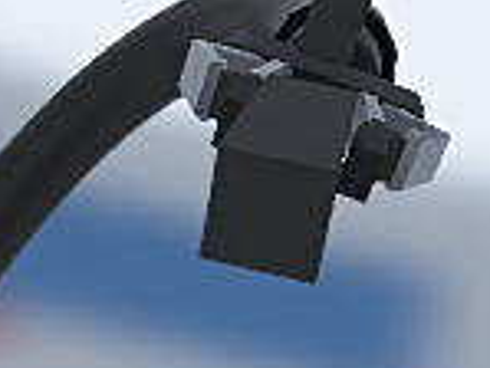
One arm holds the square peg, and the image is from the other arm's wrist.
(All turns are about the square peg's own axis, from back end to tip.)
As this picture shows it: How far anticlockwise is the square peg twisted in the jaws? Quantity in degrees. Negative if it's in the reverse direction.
9
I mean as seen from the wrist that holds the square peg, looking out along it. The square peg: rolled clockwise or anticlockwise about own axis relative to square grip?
clockwise
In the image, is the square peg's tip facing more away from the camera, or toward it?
toward
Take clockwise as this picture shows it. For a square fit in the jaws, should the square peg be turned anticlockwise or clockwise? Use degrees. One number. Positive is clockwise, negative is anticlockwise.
9
